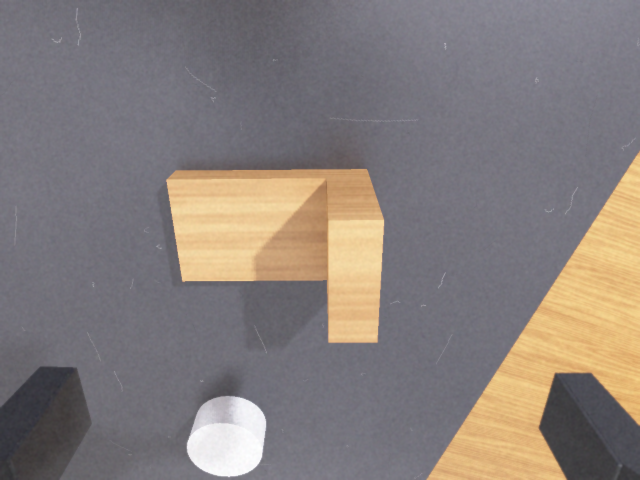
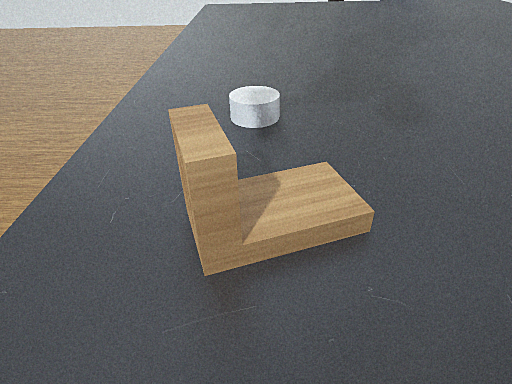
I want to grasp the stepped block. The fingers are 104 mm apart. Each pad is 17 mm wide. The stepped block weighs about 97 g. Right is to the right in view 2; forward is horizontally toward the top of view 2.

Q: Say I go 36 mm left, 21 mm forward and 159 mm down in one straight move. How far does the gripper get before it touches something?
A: About 145 mm
